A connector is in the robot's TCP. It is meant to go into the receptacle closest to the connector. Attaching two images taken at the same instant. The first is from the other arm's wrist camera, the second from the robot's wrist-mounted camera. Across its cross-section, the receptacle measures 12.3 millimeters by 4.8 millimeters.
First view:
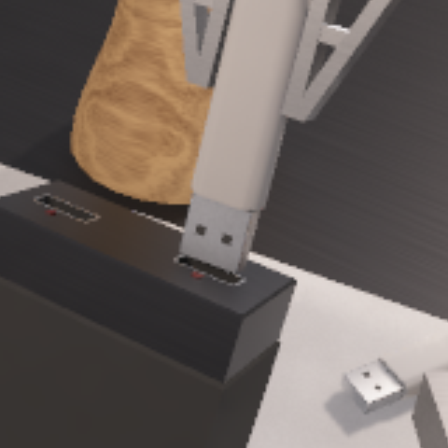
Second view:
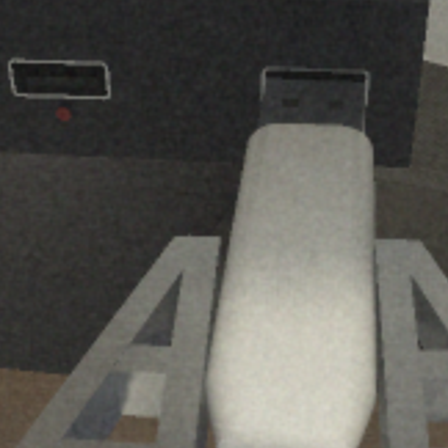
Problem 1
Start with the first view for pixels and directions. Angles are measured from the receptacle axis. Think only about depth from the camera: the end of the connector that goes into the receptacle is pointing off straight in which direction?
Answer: Toward the camera

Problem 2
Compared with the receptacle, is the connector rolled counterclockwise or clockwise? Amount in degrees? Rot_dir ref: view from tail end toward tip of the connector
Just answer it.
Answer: 1° counterclockwise

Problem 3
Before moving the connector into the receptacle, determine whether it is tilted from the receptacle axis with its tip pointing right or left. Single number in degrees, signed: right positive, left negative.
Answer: 1

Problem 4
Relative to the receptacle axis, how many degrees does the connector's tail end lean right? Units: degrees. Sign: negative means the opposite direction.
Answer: -1
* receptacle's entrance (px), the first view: (209, 269)
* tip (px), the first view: (211, 261)
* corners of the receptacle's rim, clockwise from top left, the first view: (174, 260), (186, 254), (244, 279), (233, 285)
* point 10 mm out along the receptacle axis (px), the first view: (222, 220)
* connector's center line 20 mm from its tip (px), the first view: (237, 157)
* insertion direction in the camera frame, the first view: [-0.22, 0.92, 0.33]
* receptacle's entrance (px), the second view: (315, 87)
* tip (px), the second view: (315, 94)
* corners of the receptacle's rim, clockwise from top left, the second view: (265, 69), (366, 73), (363, 105), (265, 101)
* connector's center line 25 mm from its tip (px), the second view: (304, 224)
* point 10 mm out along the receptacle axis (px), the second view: (314, 136)
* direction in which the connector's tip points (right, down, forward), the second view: [0.04, -0.52, 0.85]
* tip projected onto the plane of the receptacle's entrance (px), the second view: (315, 87)
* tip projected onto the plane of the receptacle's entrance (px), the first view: (209, 269)

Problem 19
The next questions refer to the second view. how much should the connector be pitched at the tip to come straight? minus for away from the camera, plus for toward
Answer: +3°
